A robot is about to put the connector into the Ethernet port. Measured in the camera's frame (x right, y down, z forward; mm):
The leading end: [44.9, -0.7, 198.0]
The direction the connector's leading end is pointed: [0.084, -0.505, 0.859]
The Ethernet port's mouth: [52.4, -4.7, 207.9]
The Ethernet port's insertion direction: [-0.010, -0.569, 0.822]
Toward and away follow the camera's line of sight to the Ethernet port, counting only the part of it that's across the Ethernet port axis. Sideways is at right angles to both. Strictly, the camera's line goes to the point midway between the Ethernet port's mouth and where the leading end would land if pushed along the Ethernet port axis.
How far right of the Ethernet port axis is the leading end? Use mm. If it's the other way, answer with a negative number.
-6.0
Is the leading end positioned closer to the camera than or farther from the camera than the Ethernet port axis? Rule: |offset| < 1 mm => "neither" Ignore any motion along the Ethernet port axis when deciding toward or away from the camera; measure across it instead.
Closer
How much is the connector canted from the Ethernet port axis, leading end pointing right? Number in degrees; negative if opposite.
+3
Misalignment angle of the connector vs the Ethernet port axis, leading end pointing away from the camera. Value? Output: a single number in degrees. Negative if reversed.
+6
